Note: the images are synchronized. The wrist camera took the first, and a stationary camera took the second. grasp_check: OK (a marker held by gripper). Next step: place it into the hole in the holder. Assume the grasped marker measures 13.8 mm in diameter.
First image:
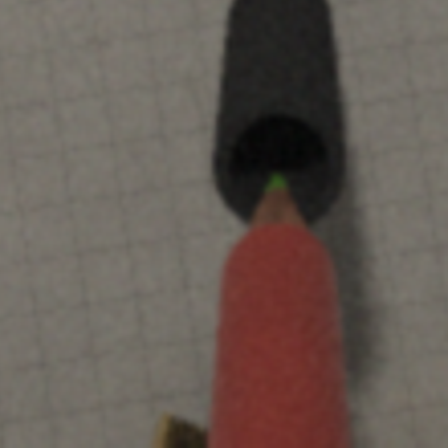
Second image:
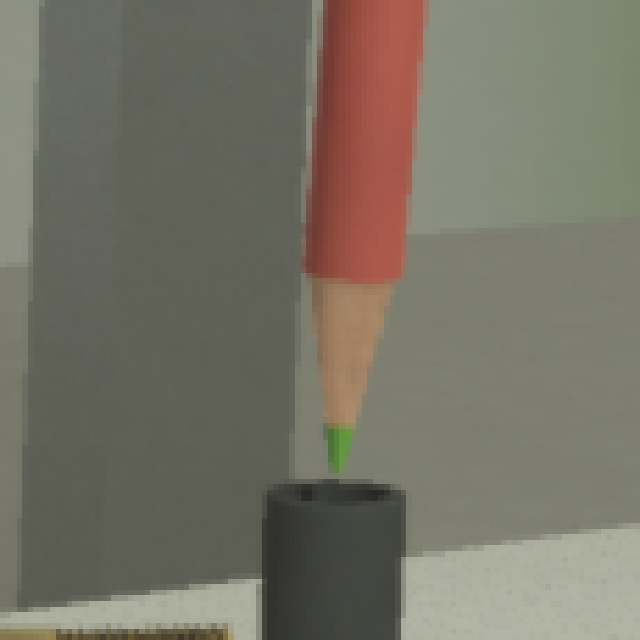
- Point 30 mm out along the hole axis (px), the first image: [278, 293]
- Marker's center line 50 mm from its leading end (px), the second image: [364, 119]
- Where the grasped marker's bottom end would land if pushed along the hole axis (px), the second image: [335, 491]
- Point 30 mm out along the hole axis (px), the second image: [345, 277]
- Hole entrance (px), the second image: [336, 492]
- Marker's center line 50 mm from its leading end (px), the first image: [279, 391]
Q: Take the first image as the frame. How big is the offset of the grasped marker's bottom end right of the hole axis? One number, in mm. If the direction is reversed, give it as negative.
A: 0
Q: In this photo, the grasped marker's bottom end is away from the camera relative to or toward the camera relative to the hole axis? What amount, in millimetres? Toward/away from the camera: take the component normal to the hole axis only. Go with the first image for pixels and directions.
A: Away, 1 mm
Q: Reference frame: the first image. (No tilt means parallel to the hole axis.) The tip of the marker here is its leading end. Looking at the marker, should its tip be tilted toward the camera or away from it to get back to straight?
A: toward
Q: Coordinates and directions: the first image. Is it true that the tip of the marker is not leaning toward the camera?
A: Yes
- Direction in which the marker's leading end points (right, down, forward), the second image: [-0.11, 0.98, 0.16]
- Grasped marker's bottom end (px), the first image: [277, 180]
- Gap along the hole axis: 3 mm
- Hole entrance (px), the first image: [279, 165]
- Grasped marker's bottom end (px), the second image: [336, 473]
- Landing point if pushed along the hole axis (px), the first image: [277, 171]
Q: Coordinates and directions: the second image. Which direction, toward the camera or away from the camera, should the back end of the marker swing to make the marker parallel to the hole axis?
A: Away
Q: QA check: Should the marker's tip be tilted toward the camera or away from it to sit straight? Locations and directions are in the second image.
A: The tip should be tilted 5° toward the camera.
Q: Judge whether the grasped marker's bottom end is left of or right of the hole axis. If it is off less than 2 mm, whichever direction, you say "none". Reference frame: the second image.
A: none
